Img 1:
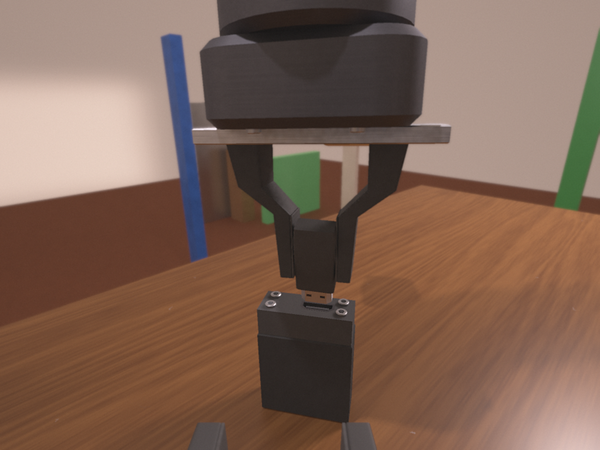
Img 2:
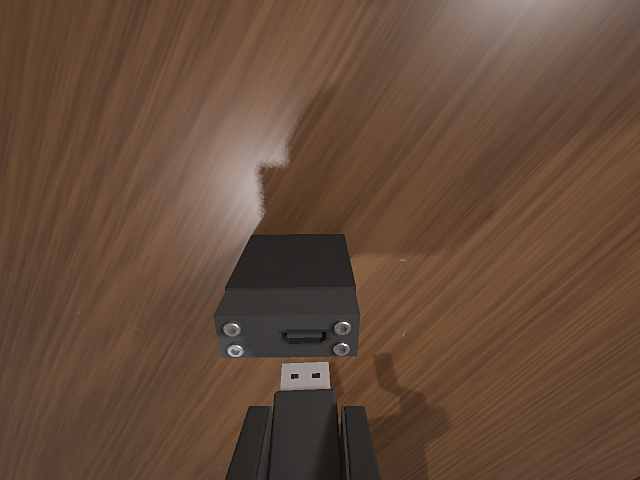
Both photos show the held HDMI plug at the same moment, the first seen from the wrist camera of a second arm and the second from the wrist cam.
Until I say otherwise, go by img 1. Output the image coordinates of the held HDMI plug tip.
[316, 299]

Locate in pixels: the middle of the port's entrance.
[317, 306]

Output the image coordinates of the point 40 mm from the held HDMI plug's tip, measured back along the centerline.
[315, 227]

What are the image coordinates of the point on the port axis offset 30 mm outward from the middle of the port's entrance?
[317, 249]

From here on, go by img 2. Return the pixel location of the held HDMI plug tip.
[305, 365]

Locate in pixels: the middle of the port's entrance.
[304, 337]

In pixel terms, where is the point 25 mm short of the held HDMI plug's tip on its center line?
[305, 466]

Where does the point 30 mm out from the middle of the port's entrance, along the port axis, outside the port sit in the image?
[299, 434]

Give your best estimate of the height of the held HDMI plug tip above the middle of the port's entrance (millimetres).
6.9 mm

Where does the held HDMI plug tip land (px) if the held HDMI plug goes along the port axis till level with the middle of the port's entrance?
[306, 348]

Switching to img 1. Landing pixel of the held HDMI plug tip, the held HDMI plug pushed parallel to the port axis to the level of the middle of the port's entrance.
[316, 312]

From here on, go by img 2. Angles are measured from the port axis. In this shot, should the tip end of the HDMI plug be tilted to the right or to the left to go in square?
It should be tilted to the right.

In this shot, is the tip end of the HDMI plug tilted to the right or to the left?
It's tilted to the left.

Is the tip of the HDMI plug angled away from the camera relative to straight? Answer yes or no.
no

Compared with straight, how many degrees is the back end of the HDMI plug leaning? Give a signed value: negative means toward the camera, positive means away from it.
+14°

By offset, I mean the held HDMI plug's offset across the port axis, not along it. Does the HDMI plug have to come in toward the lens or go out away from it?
in

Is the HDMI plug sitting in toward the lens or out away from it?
out

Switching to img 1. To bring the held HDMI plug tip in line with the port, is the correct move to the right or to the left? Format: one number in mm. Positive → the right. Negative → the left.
0.3
